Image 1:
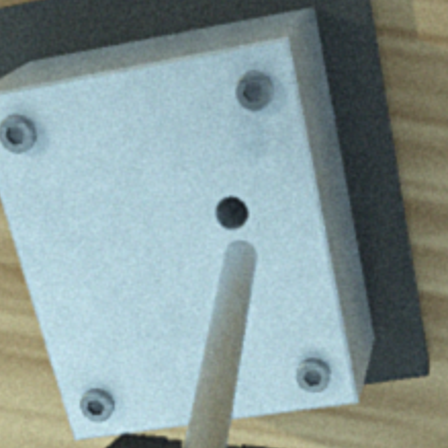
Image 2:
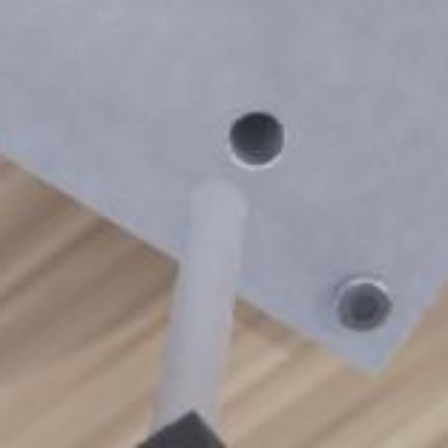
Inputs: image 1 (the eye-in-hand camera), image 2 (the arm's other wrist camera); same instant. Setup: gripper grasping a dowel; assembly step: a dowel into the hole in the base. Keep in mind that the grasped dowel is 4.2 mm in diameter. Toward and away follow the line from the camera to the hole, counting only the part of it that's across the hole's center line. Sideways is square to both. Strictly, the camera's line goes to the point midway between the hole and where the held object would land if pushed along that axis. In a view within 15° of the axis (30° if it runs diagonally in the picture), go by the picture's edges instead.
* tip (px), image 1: [240, 255]
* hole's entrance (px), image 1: [231, 213]
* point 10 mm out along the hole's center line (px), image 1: [218, 234]
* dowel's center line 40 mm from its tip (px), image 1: [212, 408]
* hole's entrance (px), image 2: [256, 140]
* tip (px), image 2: [218, 208]
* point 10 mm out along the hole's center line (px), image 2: [267, 193]
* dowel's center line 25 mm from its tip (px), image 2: [193, 366]
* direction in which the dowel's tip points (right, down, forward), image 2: [0.02, -0.58, 0.81]
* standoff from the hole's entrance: 0.011 m
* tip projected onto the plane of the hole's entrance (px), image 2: [208, 148]
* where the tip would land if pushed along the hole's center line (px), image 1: [255, 230]
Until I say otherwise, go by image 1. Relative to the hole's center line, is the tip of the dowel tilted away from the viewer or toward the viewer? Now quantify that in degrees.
toward, 2°
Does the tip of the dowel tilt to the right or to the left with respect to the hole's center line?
left
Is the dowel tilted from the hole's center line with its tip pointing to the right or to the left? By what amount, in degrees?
left, 7°
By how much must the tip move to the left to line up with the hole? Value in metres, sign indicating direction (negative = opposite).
+0.004
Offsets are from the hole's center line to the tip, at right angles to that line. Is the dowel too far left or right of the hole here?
right
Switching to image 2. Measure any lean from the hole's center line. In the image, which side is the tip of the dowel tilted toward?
Right
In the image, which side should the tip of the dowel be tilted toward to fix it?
Left
